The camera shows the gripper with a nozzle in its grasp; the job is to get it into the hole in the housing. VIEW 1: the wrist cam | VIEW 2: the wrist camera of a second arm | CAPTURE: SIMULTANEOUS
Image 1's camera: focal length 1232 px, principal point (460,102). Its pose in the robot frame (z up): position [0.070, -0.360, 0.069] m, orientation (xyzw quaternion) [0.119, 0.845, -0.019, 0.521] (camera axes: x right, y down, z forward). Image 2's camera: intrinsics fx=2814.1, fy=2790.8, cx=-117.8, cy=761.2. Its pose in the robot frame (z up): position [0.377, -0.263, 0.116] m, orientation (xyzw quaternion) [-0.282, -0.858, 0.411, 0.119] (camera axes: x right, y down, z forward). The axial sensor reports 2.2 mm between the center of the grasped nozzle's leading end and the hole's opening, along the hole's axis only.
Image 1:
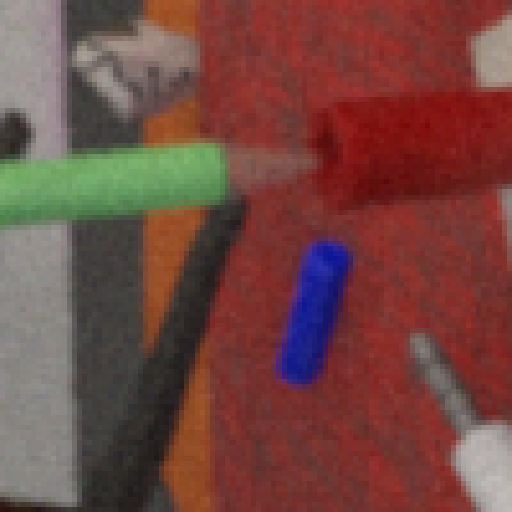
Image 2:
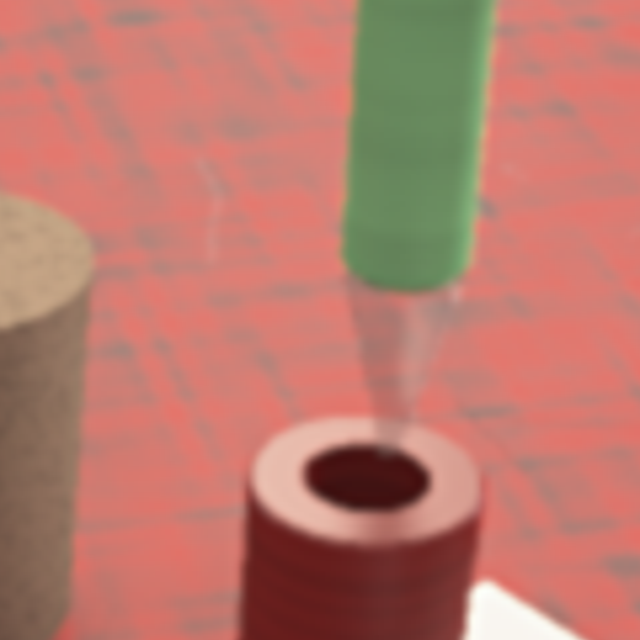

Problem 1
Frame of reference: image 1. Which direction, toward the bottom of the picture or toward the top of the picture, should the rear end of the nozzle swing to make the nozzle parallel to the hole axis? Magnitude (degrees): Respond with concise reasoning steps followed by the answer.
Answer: Tip at (317,162)
30 mm back along its center line: (121,183)
If it were straight, that would be at (121,186)
The difference has a component of 2.8 px toward the top of the picture
At about 6.96 px/mm, that's 2.8 / 6.96 = 0.4 mm
Its rear end leans asin(0.4 / 30) = 1° that way, so its tip points toward the bottom of the picture
=> 1° down
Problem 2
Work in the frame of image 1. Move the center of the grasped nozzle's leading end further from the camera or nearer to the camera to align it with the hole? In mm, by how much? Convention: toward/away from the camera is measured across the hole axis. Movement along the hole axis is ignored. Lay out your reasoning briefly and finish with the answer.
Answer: Image 1: tip at (317,162), hole at (327,158)
Image 2: tip at (389,448), hole at (366,477)
Let g be the gap along the axis, d the offset away from image 1's camera, and s the offset downward in image 1
s ≈ 0.4 mm
In image 1 it looks 1.5 mm out along the axis: 0.94 g + 0.35 d = 1.5
In image 2 it looks 1.5 mm across the axis (right is positive): -0.79 d + 0.62 s = 1.5
Solving: g = 2.2 mm, d = -1.6 mm
=> 1.6 mm further
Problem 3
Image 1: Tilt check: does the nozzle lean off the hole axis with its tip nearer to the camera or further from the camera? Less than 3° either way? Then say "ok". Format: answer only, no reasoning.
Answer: ok
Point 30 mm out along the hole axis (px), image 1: (134,181)
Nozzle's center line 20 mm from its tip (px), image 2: (409,204)
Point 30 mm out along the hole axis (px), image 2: (402,105)
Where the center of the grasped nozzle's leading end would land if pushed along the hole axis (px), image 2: (387,474)
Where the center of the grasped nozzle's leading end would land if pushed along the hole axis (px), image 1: (331,160)
